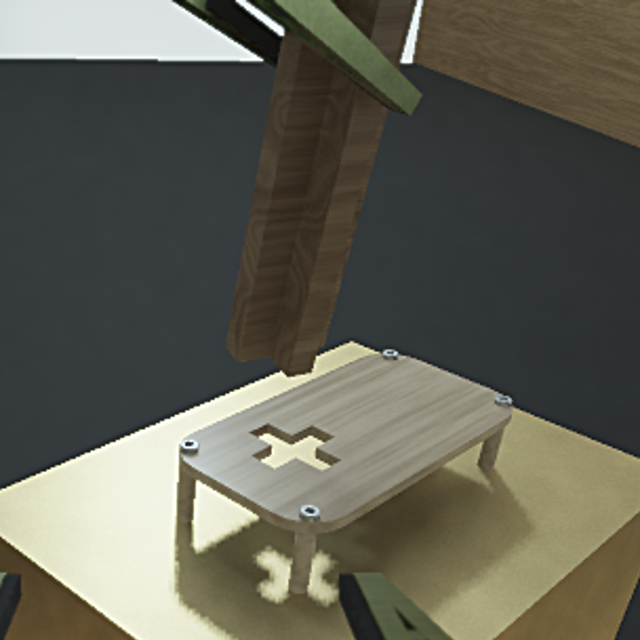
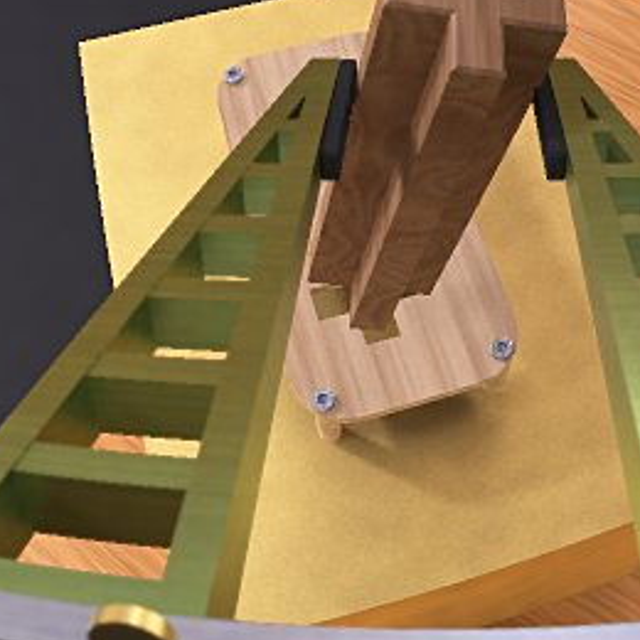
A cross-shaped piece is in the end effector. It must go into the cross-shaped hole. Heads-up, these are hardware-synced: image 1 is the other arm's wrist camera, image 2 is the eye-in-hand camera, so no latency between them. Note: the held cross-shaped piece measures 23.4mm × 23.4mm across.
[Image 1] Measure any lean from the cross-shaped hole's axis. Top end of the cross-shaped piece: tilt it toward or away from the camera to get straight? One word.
away

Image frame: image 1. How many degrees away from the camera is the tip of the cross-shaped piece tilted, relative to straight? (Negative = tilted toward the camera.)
9.7°

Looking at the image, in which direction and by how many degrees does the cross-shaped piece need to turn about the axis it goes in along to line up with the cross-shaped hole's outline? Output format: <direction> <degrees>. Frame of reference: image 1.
counterclockwise 18.6

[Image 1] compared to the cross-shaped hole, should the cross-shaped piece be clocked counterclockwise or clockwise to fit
counterclockwise

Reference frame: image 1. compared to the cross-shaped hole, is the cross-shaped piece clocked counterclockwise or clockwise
clockwise

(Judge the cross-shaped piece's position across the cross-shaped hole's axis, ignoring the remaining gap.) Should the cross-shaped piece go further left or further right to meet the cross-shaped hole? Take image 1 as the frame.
right

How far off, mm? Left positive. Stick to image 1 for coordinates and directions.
7.8 mm

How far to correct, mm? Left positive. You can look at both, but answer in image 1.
-7.8 mm

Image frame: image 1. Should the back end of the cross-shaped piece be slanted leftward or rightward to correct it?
It should be slanted leftward.

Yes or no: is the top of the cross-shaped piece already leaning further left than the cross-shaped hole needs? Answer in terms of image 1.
no

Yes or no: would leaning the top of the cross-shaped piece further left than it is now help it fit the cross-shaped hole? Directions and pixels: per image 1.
yes

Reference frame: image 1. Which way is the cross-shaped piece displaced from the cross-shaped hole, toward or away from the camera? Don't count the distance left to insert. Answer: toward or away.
toward

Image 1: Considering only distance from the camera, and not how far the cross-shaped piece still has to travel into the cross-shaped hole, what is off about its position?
It is too close to the camera

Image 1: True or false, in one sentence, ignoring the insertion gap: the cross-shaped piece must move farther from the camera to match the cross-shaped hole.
True, it must move farther from the camera.
